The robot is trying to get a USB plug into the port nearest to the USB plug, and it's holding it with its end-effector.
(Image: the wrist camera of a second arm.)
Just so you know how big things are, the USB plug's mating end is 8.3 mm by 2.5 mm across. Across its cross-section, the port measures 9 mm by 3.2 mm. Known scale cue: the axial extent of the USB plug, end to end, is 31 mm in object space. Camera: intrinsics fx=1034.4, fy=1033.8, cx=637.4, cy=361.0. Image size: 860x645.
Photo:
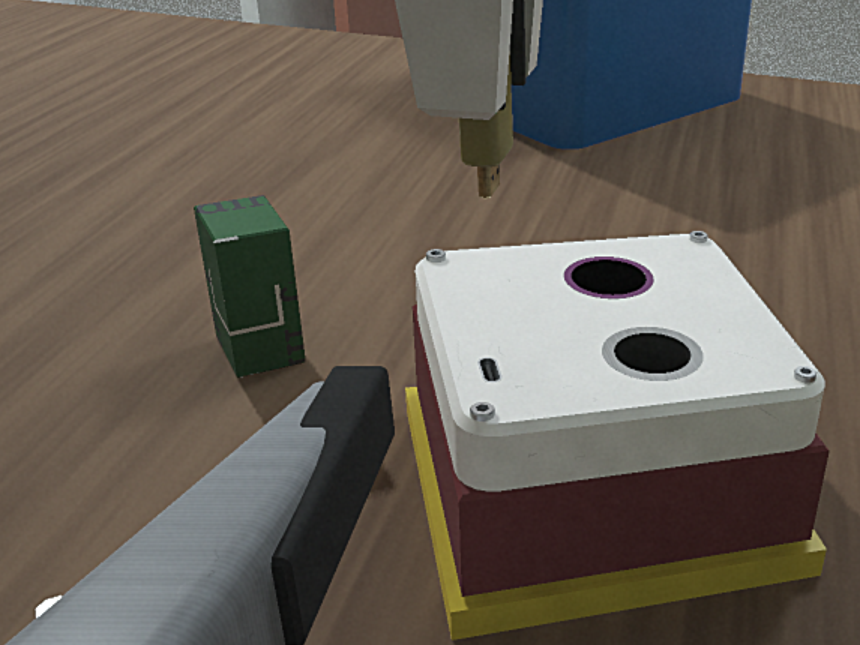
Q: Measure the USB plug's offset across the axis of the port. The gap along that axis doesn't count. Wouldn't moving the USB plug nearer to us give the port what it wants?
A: No

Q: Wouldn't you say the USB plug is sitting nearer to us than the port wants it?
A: Yes

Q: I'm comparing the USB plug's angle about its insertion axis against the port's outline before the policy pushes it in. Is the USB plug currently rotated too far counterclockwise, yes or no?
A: No.

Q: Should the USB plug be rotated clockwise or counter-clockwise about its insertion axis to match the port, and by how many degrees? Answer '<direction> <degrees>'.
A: counter-clockwise 24.9
